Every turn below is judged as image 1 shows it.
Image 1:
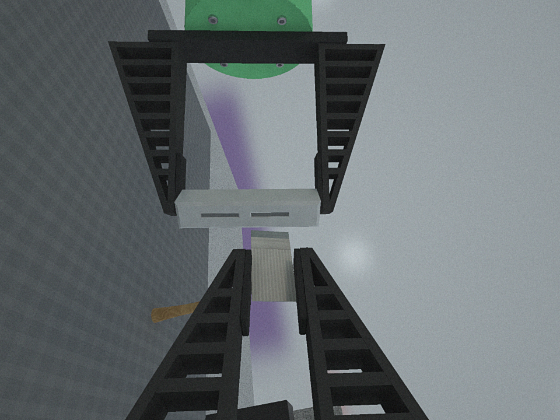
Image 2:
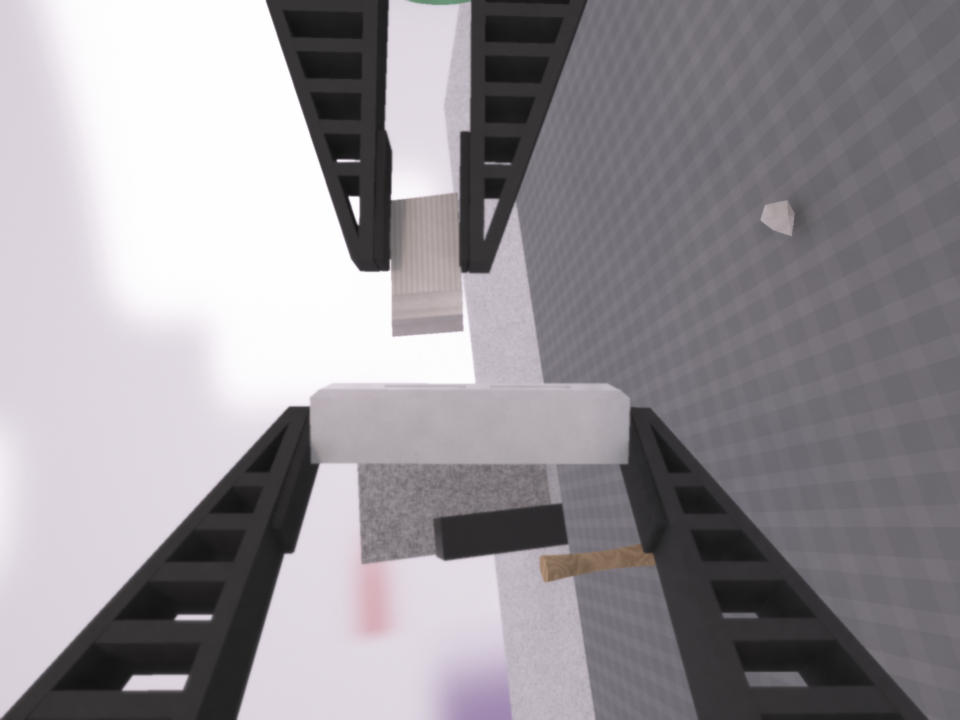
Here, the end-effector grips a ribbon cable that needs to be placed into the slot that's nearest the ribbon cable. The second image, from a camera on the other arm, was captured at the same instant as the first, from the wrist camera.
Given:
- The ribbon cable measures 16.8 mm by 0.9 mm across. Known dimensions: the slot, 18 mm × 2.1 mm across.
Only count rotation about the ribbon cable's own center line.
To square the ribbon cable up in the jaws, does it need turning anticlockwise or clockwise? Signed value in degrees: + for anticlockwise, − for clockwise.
9

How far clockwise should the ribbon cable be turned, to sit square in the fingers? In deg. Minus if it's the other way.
-9
